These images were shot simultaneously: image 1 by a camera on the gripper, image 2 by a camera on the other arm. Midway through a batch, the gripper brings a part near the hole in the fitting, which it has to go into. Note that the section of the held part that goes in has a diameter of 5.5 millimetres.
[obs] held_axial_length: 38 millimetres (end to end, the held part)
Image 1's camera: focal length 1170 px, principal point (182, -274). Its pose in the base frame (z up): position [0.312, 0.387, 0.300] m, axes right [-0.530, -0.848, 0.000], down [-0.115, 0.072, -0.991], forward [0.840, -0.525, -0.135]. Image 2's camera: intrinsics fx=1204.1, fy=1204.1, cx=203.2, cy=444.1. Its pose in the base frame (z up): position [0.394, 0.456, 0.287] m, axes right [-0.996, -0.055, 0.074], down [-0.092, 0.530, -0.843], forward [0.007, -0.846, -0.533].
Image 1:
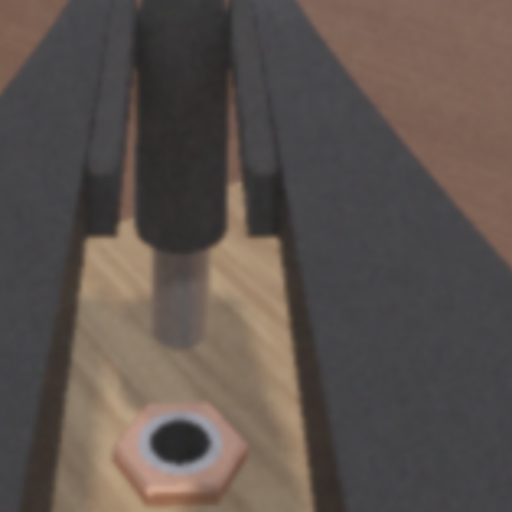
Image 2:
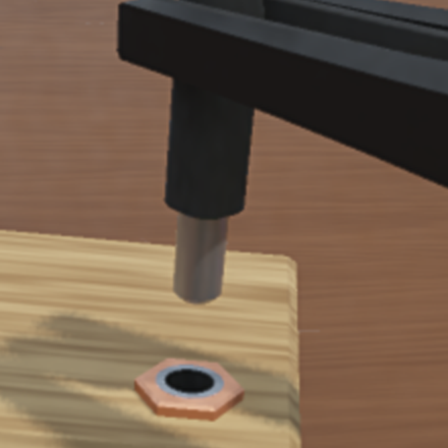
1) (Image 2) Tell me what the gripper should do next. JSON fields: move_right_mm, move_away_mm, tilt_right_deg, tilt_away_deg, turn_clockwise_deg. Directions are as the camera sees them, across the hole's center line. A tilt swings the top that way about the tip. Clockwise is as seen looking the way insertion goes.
{"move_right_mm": 0.0, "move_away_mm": 0.0, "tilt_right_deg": 0, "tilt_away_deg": 0, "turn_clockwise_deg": 0}
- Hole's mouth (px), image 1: (180, 442)
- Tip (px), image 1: (180, 337)
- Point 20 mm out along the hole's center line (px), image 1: (180, 245)
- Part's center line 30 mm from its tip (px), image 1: (182, 29)
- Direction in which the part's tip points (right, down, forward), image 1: [-0.01, 0.99, 0.14]
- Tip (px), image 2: (196, 297)
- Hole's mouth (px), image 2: (189, 381)
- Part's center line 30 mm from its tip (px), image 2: (220, 18)
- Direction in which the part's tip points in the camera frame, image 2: [-0.08, 0.85, 0.53]
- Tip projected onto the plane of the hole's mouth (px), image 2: (189, 381)
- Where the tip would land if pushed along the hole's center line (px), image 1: (180, 442)
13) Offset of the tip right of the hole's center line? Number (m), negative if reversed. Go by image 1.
0.0000
